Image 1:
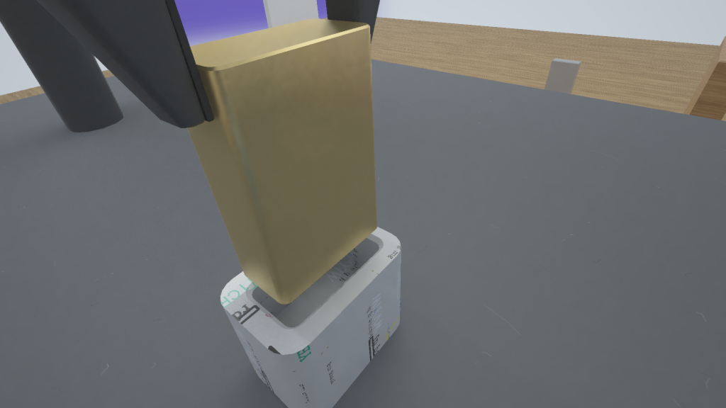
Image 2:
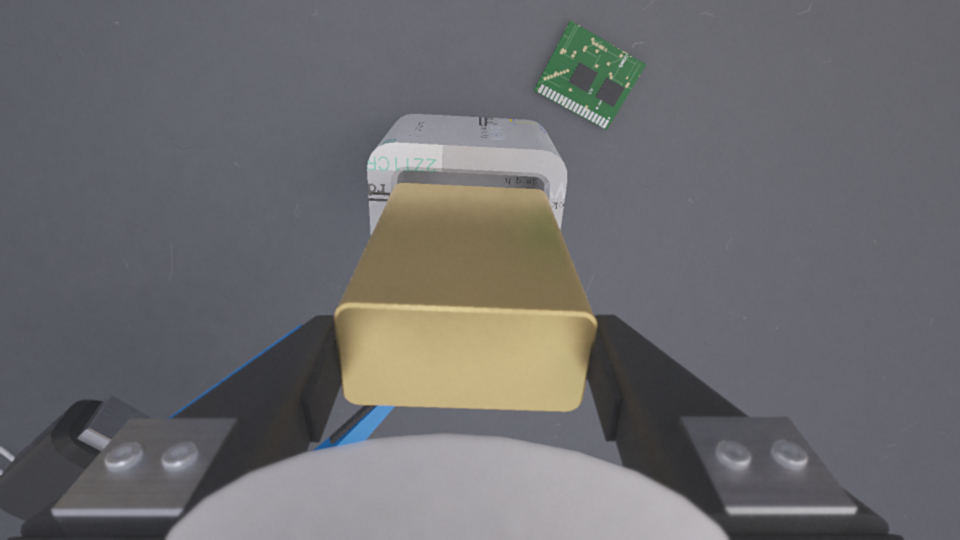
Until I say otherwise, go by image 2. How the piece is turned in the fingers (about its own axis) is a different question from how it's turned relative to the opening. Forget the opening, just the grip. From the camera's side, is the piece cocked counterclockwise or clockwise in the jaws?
clockwise
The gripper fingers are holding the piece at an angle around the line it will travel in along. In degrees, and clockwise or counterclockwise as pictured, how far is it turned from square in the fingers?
3 degrees, clockwise
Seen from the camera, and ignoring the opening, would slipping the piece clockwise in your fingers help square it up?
No
